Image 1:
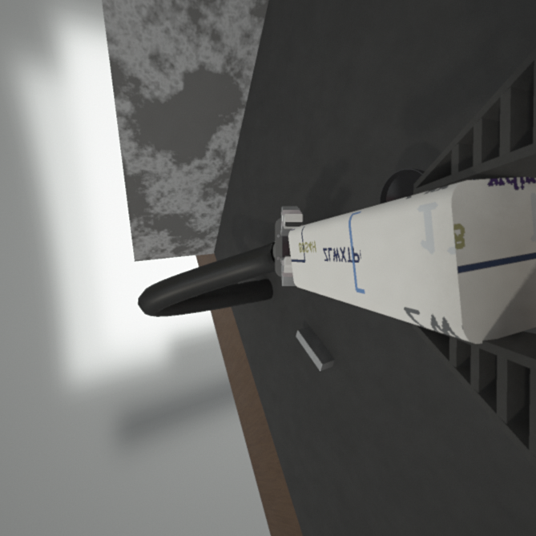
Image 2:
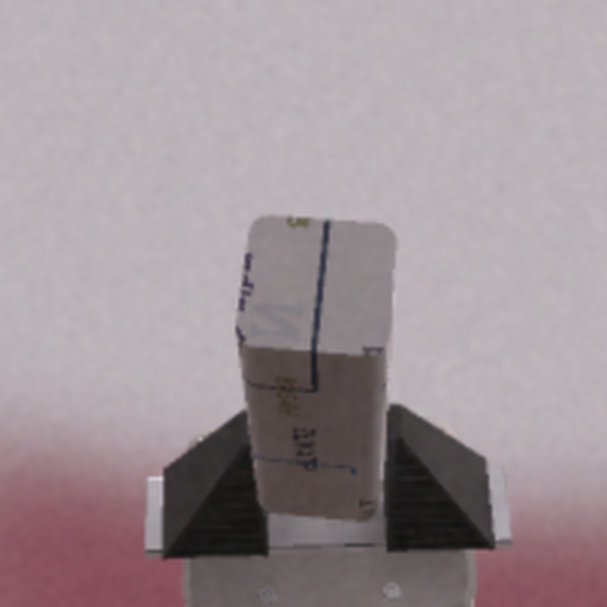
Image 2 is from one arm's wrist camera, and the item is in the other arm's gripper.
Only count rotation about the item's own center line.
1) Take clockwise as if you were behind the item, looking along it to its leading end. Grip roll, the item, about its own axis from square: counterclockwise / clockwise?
Counterclockwise
